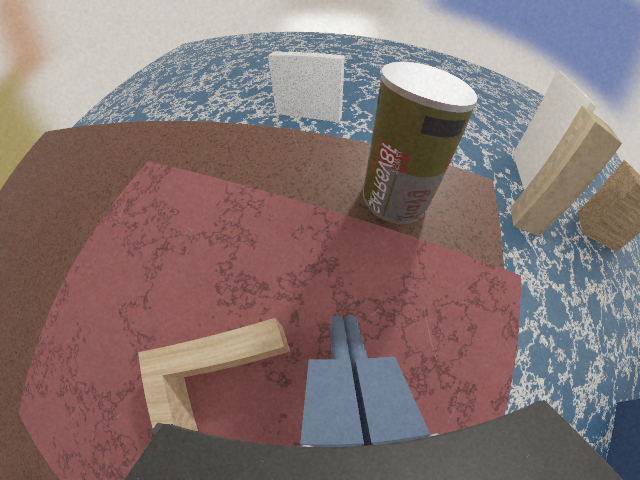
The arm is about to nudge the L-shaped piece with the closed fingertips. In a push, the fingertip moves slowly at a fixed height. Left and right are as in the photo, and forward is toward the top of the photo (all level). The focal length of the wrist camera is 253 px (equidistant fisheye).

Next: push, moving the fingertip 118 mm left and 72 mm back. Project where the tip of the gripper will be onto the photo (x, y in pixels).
(170, 416)

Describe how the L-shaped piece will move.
It slides, and turns clockwise by about 30° (seen from above).

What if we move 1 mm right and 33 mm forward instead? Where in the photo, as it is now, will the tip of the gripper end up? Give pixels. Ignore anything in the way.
(343, 281)

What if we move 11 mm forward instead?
(342, 312)
